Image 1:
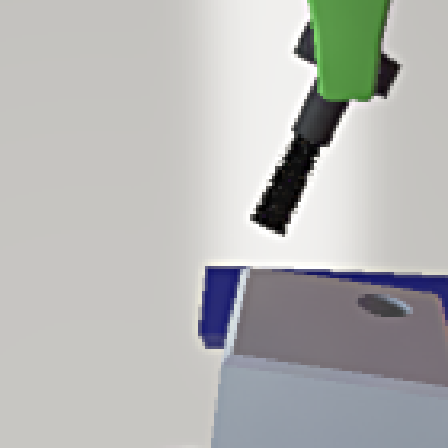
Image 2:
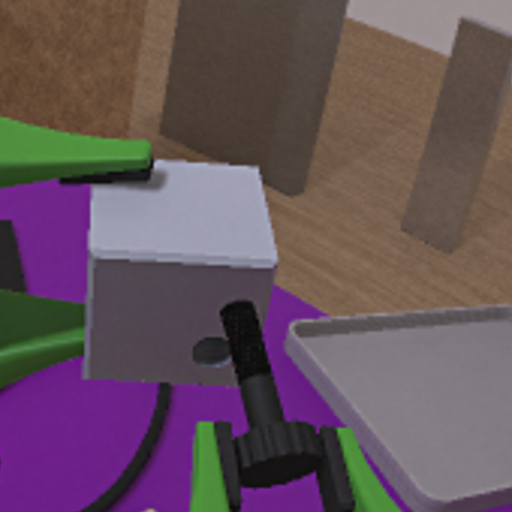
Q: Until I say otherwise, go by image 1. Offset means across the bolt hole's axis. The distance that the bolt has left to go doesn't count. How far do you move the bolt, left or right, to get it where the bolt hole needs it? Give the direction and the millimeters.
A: 15.1 mm right
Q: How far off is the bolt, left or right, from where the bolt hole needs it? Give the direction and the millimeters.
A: 15.1 mm left
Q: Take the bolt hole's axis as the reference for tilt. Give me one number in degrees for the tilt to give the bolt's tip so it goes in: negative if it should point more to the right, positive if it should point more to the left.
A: -18°
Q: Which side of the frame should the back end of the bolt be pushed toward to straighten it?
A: Left
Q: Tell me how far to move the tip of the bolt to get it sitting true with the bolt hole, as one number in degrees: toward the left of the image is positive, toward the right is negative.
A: -18°
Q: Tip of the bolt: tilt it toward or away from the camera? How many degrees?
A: Away, 13°
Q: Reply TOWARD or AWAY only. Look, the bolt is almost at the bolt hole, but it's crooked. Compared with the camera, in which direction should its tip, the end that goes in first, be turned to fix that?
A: AWAY
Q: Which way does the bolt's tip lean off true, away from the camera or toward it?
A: Toward
